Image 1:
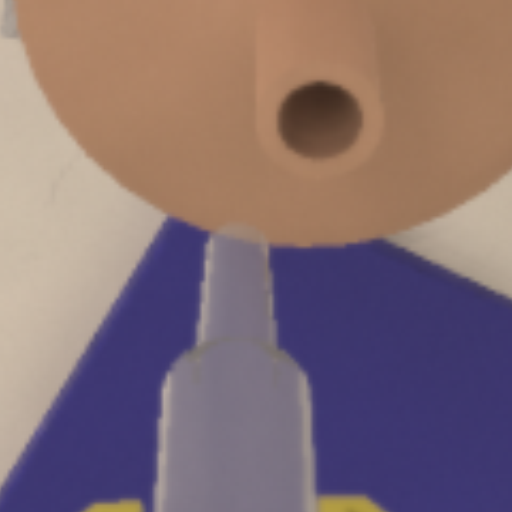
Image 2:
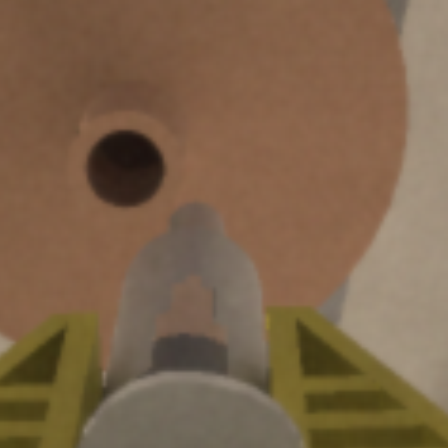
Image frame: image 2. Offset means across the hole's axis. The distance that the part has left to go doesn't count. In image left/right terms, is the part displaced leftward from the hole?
No
